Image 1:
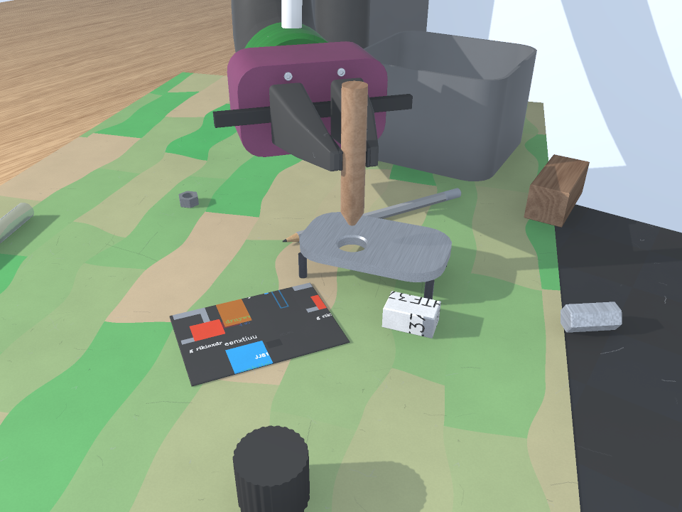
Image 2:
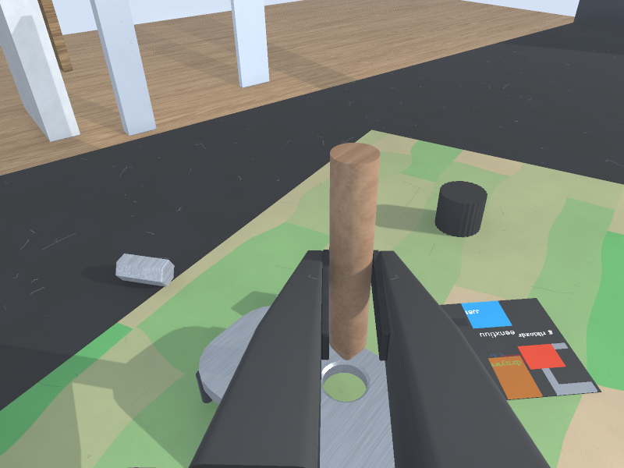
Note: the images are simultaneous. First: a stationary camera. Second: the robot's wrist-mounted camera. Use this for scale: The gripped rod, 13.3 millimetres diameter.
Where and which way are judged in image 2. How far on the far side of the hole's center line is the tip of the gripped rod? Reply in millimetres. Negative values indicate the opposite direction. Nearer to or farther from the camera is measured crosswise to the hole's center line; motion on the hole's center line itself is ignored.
1
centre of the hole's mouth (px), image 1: (352, 243)
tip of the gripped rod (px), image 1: (352, 223)
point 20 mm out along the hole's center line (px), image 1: (352, 213)
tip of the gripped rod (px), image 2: (346, 355)
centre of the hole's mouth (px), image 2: (344, 380)
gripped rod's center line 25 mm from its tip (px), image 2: (348, 304)
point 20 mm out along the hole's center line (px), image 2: (346, 344)
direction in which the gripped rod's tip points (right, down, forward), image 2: [0.02, 0.82, 0.57]
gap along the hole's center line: 13 mm
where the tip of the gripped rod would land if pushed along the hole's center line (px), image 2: (346, 379)
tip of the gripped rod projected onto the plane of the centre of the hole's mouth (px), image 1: (351, 243)
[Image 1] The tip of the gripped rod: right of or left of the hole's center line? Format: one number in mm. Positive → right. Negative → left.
0
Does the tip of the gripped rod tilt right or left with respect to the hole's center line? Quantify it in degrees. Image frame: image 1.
0 degrees
